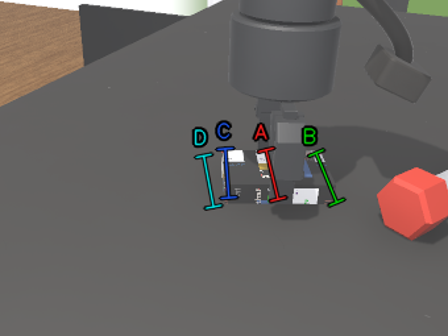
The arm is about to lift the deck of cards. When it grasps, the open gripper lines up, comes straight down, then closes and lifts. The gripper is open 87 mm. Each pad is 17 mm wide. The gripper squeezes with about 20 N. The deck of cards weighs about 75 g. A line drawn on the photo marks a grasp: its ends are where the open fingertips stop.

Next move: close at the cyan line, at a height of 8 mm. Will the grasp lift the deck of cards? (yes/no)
no
